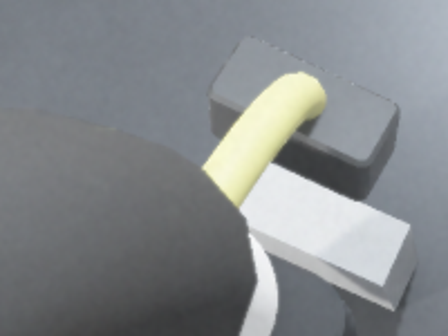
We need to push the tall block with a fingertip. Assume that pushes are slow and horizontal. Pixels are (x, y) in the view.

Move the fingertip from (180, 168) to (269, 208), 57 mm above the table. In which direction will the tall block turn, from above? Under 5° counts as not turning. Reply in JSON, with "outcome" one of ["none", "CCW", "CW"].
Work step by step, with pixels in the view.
In the view, it goes mostly right.
The center of mass is at (324, 236). Projected to the push's height, it's at (318, 228).
The push's line passes through the center of mass.
Pushing right, through the center of mass, slides it with almost no turn.
Answer: {"outcome": "none"}
